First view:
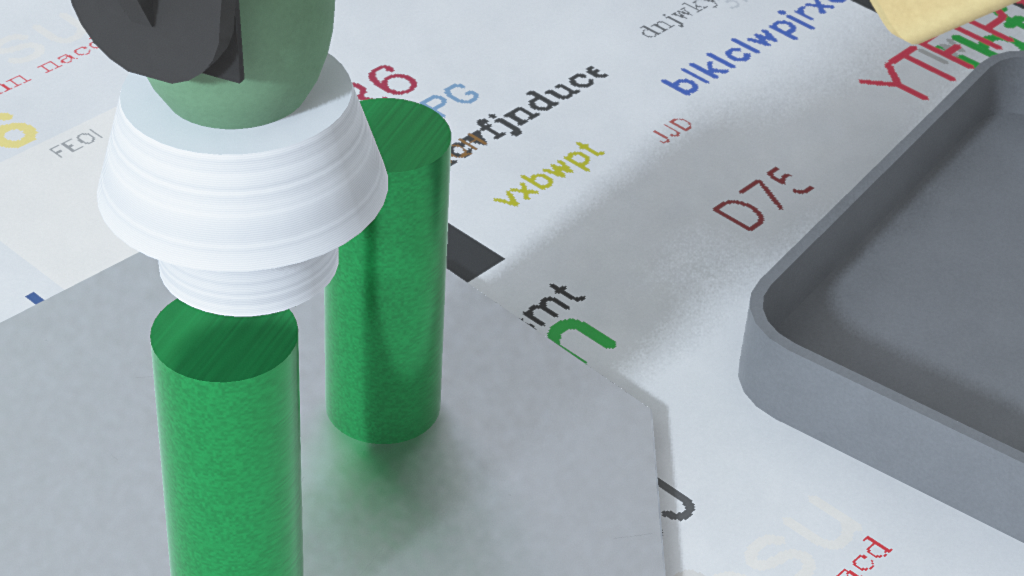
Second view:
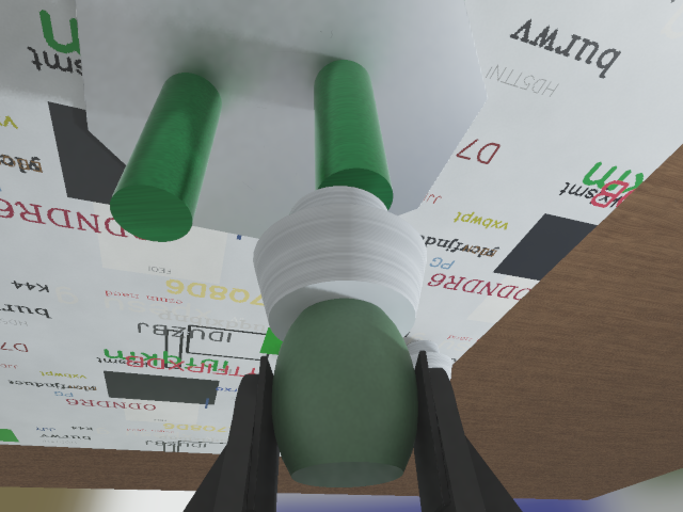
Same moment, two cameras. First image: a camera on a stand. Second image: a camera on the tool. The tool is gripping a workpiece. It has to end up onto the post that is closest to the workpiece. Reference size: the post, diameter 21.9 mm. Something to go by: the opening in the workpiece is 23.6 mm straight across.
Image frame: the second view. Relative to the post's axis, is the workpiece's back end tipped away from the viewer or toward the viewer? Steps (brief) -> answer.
Leading end at [338, 223]
50 mm back along its center line: [345, 419]
If it were straight, that would be at [350, 414]
The difference has a component of 4.3 px away from the viewer
At about 2.05 px/mm, that's 4.3 / 2.05 = 2.1 mm
Its back end leans asin(2.1 / 50) = 2° that way, so its leading end points toward the viewer
=> Away
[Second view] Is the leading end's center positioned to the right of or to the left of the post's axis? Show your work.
Leading end at [338, 223], post at [354, 199]
Gap along the axis ≈ 10.9 mm
Pushed straight on, it lands at [337, 195]
Its miss has a component of 16.5 px to the left
Scale that way ≈ 3.61 px/mm
Offset = 16.5 / 3.61 = 4.6 mm
=> Left
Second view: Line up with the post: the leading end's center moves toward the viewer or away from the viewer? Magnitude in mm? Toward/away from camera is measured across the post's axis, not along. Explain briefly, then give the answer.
The second view: leading end at [338, 223], post at [354, 199]
The first view: leading end at [249, 262], post at [224, 332]
Let g be the gap along the axis, d the offset away from the second view's camera, and s the offset to the right in the second view
s ≈ -4.6 mm
In the second view it looks 5.5 mm out along the axis: 0.66 g + 0.75 d + 0.02 s = 5.5
In the first view it looks 4.1 mm across the axis (right is positive): -0.87 d - 0.5 s = 4.1
Solving: g = 10.8 mm, d = -2.1 mm
=> Away, 2.1 mm
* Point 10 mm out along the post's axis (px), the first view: [221, 280]
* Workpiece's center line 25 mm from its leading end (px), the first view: [238, 118]
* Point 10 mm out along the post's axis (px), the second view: [356, 225]
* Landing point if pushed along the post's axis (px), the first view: [251, 318]
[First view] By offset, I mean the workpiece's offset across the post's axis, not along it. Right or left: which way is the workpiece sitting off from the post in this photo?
right
